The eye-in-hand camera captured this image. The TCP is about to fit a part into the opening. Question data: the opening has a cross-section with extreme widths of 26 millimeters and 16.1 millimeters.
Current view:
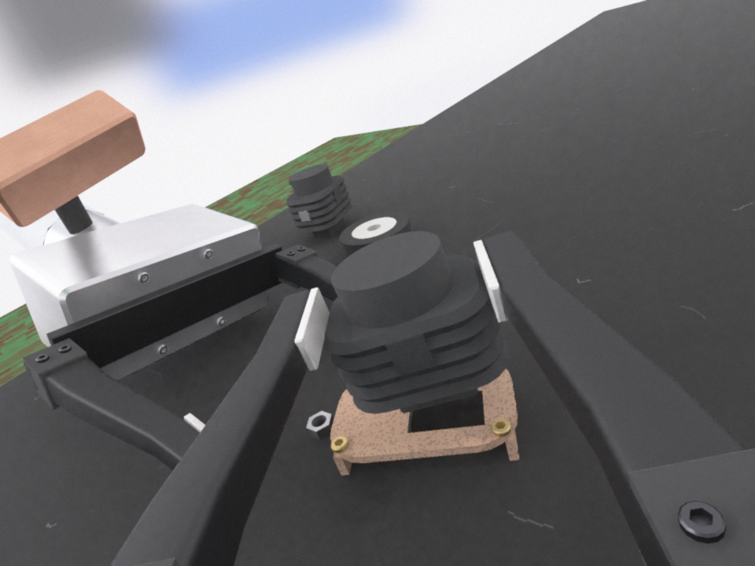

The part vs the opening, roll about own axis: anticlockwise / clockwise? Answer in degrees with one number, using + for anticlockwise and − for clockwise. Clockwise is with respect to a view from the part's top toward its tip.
+6.0

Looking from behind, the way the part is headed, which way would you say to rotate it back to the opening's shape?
Clockwise.

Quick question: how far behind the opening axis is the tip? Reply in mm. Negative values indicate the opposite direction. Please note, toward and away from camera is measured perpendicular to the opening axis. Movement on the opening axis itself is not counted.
-0.1

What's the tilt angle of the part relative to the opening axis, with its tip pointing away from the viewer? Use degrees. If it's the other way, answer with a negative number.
-0.9

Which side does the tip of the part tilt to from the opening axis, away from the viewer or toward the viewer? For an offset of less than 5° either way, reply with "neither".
neither

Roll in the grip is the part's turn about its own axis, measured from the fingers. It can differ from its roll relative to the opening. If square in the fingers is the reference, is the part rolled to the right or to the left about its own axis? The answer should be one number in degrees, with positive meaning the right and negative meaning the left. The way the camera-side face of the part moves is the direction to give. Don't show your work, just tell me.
0.0
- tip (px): (438, 388)
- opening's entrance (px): (445, 411)
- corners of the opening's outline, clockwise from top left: (410, 399), (482, 390), (485, 424), (407, 433)
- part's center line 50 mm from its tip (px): (385, 262)
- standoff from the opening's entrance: 10.8 mm
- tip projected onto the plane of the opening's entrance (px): (445, 411)
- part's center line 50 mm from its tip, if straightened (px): (398, 258)
